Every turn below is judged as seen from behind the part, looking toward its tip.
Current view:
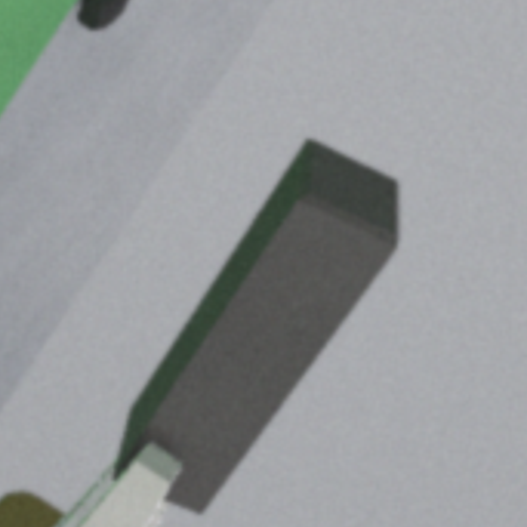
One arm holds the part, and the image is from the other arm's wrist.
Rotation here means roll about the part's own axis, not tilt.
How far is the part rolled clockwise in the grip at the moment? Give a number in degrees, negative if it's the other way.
16
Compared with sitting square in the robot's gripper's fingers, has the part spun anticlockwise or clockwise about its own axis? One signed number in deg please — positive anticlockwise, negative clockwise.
-16
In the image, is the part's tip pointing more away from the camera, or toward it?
Toward
